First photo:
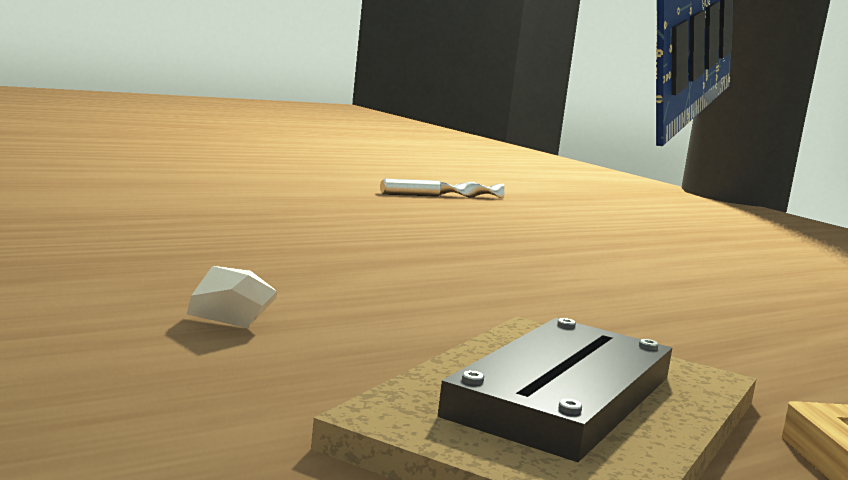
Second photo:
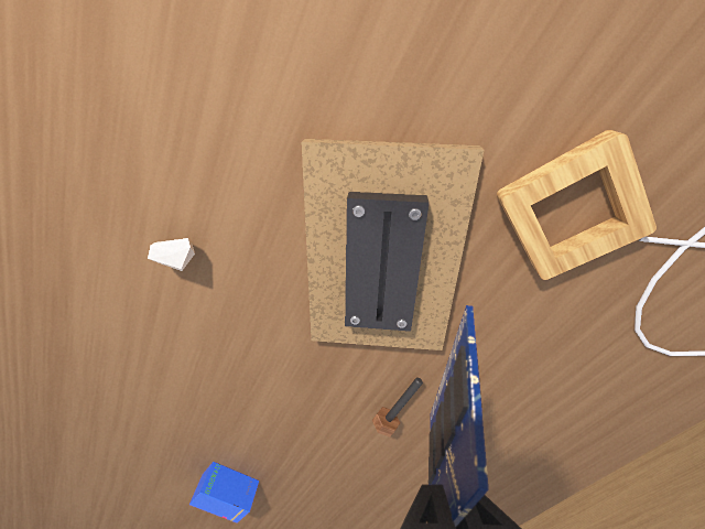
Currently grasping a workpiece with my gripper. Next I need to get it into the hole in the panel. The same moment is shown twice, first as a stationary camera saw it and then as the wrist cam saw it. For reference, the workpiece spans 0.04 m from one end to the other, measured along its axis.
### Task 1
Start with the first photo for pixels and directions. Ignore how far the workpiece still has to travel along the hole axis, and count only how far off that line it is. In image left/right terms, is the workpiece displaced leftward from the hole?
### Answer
No

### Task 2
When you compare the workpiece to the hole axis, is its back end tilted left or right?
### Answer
left

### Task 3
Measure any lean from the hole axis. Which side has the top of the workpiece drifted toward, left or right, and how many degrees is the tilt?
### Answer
Left, 9°

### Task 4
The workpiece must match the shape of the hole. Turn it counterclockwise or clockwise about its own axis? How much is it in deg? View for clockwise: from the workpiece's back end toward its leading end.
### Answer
0 degrees

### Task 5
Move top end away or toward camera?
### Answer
away

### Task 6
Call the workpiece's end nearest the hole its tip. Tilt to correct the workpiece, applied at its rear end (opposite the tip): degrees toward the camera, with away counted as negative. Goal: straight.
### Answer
-10°
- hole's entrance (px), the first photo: (569, 362)
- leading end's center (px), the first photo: (696, 113)
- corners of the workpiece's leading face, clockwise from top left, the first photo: (657, 145), (722, 87), (728, 87), (664, 145)
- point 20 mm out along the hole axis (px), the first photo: (580, 289)
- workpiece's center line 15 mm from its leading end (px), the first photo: (697, 51)
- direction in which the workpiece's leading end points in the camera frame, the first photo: [0.08, 0.93, 0.35]
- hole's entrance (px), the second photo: (383, 271)
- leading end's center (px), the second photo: (447, 369)
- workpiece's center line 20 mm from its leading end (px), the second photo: (448, 436)
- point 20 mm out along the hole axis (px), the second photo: (382, 295)
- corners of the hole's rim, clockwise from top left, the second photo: (384, 211), (391, 211), (382, 321), (376, 321)
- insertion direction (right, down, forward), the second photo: [0.08, -0.51, 0.86]
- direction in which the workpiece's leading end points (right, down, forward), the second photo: [0.18, -0.67, 0.72]
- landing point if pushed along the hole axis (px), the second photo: (425, 260)
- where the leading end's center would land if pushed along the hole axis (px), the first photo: (651, 375)

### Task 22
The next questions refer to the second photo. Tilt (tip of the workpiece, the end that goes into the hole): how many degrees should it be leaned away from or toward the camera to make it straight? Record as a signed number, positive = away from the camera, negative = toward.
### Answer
11°

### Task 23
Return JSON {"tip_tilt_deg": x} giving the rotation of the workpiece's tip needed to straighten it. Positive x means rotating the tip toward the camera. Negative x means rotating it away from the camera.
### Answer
{"tip_tilt_deg": -11}
